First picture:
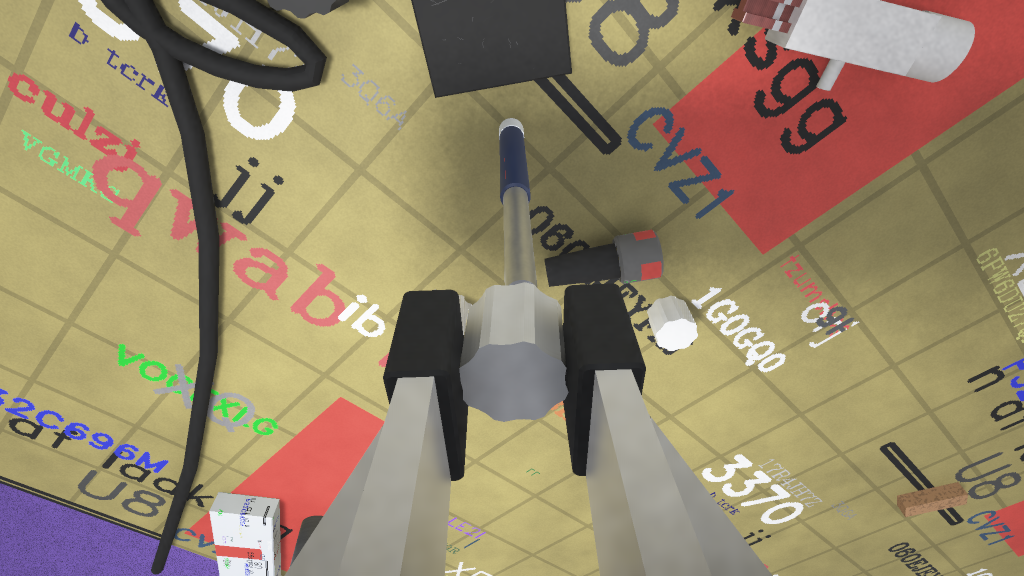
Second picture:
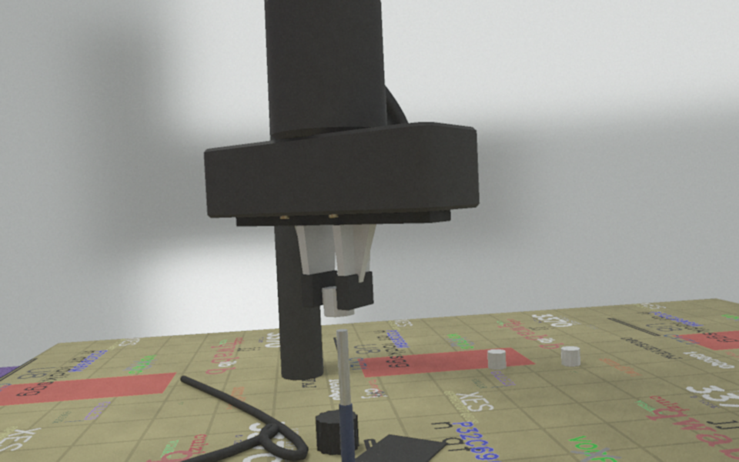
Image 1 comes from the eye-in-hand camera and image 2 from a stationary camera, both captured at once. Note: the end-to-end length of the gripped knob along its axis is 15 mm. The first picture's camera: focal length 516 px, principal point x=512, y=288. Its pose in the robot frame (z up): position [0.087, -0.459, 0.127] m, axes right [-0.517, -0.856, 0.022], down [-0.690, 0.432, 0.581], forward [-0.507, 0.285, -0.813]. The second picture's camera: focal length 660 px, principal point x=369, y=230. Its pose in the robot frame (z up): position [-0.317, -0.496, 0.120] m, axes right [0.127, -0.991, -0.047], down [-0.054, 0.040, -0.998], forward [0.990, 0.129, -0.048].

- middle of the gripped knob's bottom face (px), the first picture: x=515, y=321
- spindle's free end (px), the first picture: x=521, y=293
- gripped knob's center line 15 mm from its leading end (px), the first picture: x=513, y=382
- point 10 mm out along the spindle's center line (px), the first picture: x=523, y=327
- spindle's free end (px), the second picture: x=341, y=330
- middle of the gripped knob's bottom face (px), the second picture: x=339, y=315
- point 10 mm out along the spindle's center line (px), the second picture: x=341, y=312
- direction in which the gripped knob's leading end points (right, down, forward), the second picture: [0.07, 1.00, 0.00]
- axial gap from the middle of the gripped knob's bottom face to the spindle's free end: 8.1 mm
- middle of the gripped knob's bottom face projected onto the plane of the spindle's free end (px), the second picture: x=340, y=330
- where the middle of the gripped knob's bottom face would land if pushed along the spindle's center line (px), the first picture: x=514, y=293
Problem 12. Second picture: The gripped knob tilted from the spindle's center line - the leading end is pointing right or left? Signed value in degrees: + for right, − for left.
1
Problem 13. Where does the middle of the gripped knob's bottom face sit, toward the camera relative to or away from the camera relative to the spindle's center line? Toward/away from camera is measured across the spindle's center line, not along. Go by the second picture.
away
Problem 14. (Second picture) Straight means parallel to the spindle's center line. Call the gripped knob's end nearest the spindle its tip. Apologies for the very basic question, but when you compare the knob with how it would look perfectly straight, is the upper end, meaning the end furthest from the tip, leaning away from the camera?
Yes
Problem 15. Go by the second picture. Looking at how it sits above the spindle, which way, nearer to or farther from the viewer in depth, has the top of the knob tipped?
Away from the viewer
